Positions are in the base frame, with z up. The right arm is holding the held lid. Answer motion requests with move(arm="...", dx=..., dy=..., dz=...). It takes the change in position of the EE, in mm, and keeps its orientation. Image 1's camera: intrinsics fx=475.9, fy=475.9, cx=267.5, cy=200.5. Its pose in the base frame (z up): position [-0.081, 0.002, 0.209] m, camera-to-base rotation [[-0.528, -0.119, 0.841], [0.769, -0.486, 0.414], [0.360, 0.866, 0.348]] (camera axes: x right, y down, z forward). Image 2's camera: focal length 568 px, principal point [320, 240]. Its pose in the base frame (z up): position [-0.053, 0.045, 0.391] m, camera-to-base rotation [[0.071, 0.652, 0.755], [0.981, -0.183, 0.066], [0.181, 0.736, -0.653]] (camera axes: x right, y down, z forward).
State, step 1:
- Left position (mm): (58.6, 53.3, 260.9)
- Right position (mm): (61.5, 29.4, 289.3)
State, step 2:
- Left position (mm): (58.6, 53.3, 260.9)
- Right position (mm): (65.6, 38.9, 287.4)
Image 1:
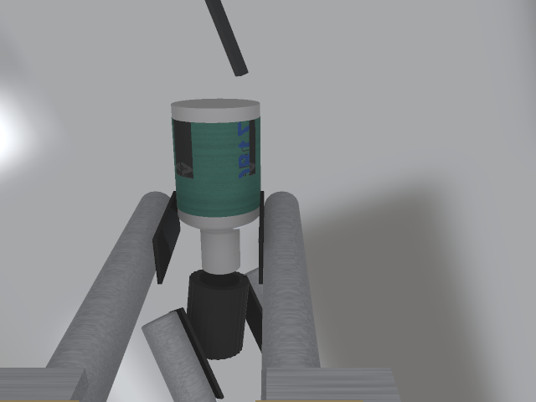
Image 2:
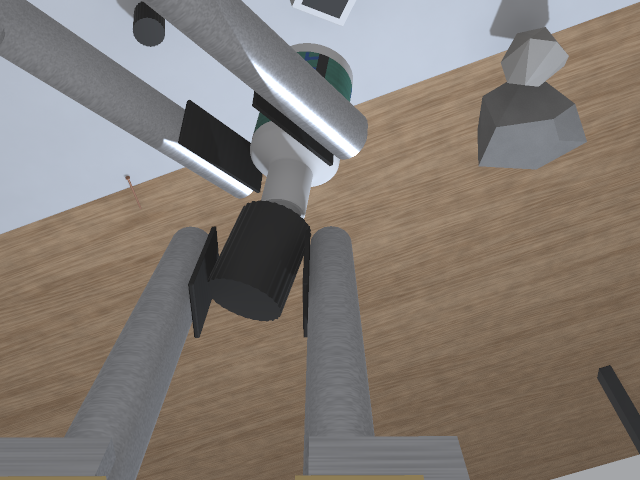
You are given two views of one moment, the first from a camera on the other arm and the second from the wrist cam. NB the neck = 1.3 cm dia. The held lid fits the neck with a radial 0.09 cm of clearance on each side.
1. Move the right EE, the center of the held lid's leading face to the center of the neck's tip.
move(arm="right", dx=-0.5, dy=2.3, dz=-3.7)
